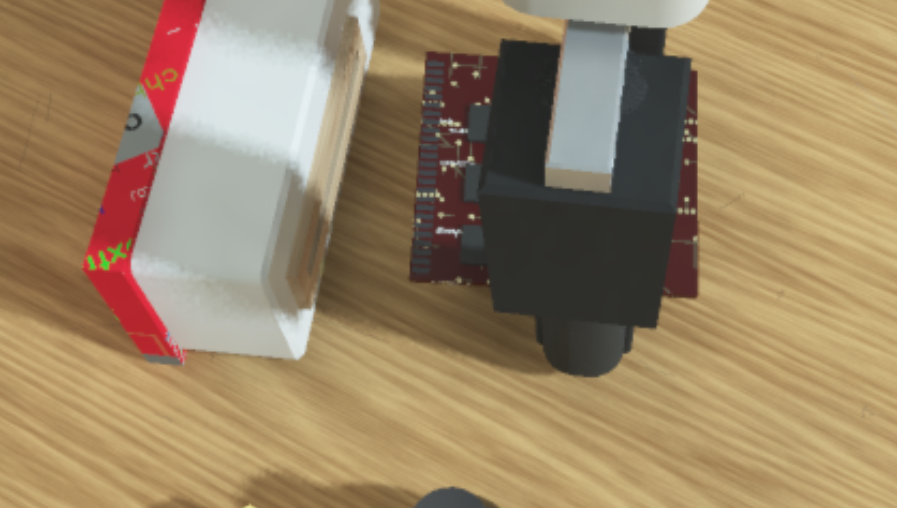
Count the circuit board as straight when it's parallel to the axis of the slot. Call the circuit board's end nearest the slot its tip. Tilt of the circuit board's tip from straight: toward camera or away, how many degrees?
Toward, 8°
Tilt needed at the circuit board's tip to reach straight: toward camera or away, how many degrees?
Away, 8°
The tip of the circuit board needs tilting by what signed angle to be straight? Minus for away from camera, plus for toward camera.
-8°
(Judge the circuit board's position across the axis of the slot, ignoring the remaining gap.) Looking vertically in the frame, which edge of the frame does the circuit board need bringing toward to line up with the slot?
The bottom edge
